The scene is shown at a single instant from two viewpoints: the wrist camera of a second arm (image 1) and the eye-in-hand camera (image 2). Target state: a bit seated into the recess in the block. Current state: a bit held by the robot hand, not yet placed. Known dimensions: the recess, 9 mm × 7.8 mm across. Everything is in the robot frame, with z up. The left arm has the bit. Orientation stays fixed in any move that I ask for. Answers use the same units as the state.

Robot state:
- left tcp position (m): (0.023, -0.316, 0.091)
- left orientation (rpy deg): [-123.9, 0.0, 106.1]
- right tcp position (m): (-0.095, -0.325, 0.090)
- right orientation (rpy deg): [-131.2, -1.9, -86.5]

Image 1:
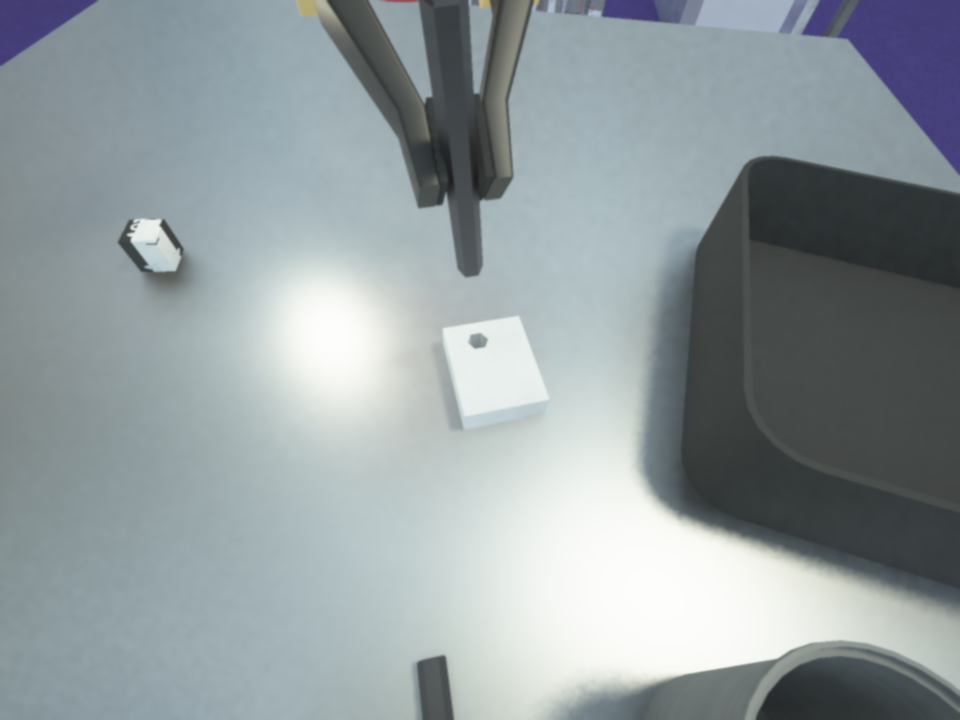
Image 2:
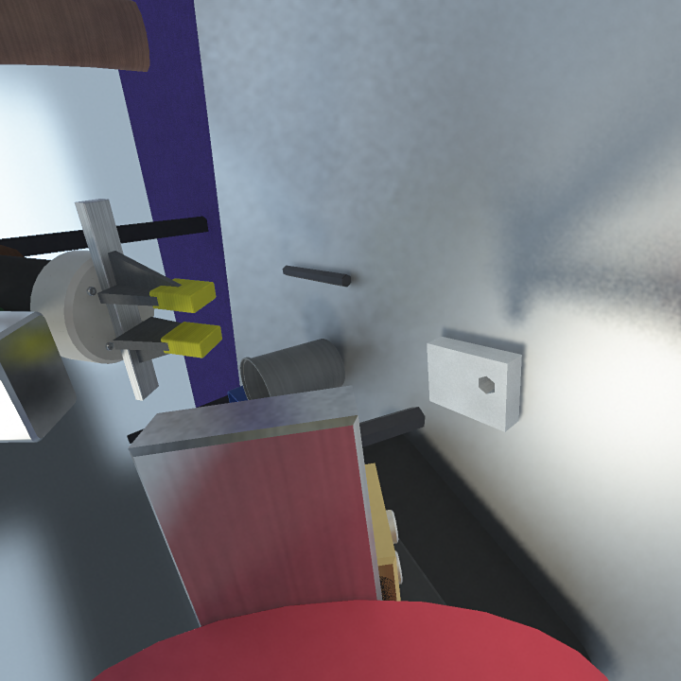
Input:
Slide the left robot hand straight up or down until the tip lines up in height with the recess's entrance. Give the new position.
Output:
(0.023, -0.316, 0.048)

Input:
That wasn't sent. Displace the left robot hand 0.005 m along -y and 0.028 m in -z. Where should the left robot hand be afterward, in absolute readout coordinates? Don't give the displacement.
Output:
(0.023, -0.321, 0.063)
